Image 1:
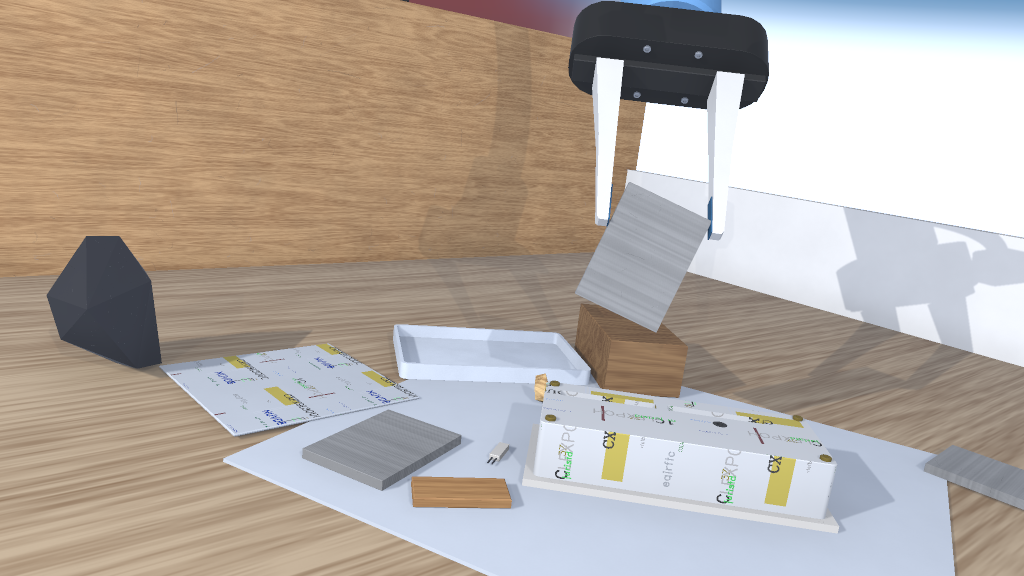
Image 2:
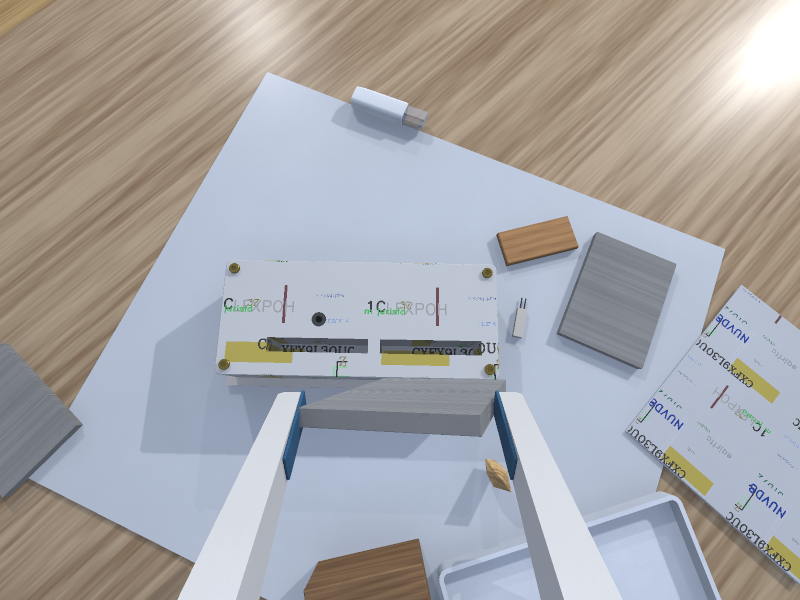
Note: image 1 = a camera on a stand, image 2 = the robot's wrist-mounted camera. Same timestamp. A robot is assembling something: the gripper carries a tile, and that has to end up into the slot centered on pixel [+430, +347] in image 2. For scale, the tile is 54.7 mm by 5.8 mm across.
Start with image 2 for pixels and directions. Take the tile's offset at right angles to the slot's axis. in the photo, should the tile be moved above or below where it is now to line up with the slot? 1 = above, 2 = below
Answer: 1
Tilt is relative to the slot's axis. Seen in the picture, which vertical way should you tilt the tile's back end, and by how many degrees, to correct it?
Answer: Up, 10°
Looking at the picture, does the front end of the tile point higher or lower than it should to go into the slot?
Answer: higher
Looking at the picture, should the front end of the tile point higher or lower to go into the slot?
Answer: lower
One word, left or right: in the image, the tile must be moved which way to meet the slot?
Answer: left
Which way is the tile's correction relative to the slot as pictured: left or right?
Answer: Left
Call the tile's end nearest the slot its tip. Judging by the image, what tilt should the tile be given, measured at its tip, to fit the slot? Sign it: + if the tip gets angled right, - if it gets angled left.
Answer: -18°
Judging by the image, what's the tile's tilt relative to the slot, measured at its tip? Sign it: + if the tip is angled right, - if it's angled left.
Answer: 18°
